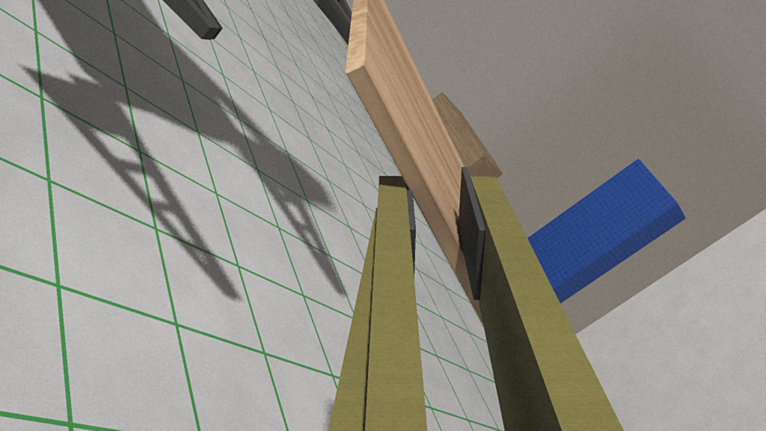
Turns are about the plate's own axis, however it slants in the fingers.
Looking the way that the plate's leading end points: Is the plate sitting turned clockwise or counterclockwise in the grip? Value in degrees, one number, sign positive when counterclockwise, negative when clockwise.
26
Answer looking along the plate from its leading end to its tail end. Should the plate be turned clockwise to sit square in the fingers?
no
